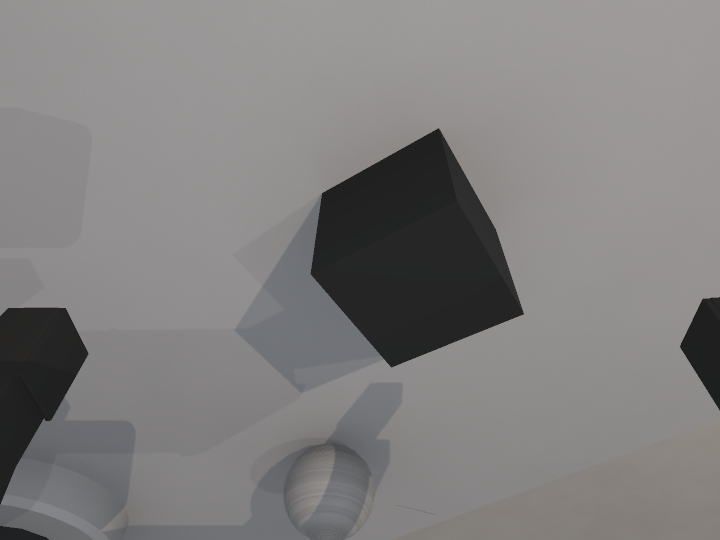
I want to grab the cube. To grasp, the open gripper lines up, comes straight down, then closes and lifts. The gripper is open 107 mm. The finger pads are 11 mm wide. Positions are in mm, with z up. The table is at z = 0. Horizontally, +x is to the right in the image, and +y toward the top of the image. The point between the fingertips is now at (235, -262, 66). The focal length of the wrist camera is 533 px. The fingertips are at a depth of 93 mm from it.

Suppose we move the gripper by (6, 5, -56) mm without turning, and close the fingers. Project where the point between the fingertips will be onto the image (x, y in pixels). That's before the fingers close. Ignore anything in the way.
(399, 157)

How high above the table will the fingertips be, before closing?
11 mm

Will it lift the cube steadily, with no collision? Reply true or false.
false

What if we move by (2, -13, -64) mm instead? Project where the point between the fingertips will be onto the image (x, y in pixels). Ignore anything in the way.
(380, 201)

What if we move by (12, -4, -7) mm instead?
(438, 318)
